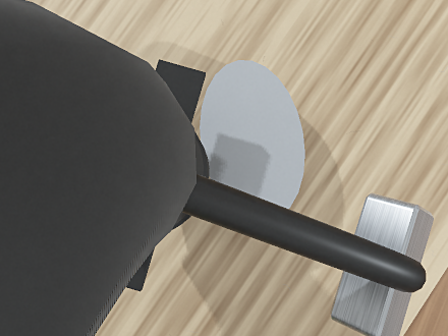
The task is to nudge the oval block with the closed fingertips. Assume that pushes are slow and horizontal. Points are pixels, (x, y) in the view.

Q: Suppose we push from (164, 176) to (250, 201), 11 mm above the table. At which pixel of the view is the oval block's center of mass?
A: (251, 143)

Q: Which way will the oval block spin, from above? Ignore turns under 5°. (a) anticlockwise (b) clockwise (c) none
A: a
